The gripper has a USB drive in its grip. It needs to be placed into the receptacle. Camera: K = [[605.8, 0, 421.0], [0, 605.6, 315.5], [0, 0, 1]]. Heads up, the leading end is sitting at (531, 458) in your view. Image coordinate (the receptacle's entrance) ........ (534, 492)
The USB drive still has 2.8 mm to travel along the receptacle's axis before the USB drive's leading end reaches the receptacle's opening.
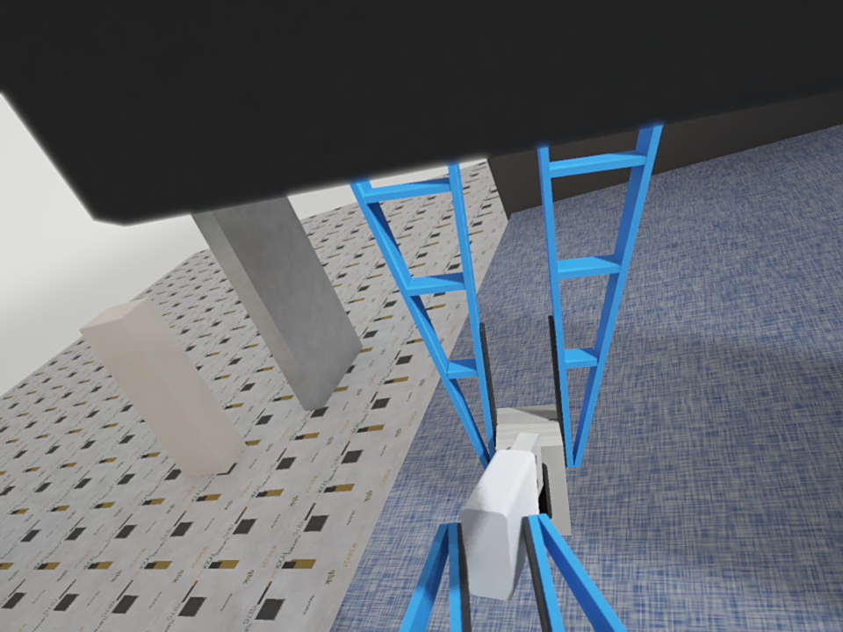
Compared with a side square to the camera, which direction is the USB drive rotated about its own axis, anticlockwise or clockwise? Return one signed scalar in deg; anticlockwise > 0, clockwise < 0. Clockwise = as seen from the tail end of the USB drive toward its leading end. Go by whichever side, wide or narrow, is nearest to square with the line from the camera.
25

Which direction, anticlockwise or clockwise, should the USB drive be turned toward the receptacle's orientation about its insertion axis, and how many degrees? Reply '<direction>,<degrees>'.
anticlockwise,2

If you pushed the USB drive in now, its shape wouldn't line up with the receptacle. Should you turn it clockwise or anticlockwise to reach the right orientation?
Turn it anticlockwise.

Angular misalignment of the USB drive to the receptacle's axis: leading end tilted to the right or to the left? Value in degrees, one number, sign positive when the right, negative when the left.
14

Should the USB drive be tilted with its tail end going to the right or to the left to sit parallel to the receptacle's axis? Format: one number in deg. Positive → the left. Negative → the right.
-14

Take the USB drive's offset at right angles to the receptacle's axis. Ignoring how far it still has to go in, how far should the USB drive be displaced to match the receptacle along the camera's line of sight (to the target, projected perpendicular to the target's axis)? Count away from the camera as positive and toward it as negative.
+9.6 mm

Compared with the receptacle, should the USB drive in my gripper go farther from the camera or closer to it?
It should go farther from the camera.
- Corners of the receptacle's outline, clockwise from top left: (519, 467), (543, 465), (548, 517), (525, 519)
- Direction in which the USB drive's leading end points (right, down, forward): [0.37, -0.24, 0.90]
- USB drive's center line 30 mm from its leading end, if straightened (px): (537, 544)
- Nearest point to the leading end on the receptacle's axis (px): (534, 499)
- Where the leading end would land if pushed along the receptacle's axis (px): (530, 452)
